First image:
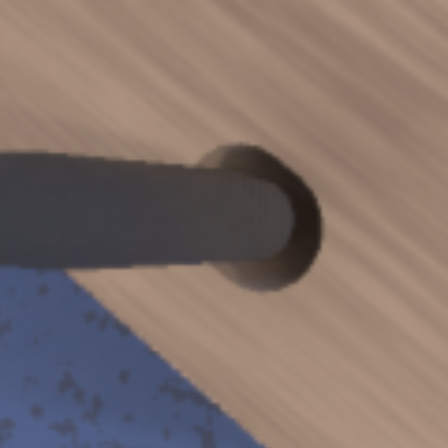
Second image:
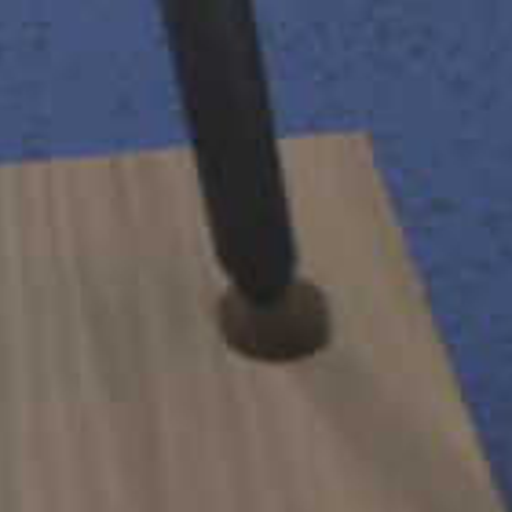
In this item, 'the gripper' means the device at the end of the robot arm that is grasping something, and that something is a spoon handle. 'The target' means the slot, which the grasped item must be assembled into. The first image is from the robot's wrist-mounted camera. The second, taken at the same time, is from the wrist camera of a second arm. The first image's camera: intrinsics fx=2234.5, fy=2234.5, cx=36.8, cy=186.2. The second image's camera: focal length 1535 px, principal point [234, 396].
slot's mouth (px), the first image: [250, 217]
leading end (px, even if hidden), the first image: [250, 215]
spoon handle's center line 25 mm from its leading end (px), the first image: [169, 213]
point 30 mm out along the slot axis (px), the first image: [101, 243]
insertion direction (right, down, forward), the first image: [0.47, -0.05, 0.88]
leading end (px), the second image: [263, 290]
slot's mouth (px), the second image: [275, 316]
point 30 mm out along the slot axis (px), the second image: [274, 58]
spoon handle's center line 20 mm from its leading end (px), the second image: [228, 119]
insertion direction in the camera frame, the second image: [0.02, 0.73, 0.68]
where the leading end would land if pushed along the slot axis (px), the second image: [263, 313]
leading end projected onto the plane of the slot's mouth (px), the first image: [263, 213]
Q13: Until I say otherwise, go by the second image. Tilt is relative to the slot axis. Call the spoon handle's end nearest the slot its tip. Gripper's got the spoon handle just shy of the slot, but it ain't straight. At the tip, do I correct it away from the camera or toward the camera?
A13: Away
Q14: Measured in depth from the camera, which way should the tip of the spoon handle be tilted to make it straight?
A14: Away from the camera
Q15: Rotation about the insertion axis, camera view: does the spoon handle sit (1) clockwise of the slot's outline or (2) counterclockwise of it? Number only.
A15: 2
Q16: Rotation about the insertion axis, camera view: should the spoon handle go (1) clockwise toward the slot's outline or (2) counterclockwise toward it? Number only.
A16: 1
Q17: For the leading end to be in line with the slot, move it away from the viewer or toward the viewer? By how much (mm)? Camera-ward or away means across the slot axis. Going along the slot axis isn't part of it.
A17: 0.6 mm toward
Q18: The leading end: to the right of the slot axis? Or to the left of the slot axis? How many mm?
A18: 1.2 mm left
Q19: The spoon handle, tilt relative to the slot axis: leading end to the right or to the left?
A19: right
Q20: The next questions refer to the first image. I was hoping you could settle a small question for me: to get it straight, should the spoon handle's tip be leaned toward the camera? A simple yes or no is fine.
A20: Yes
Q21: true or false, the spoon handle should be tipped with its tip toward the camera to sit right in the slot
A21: true
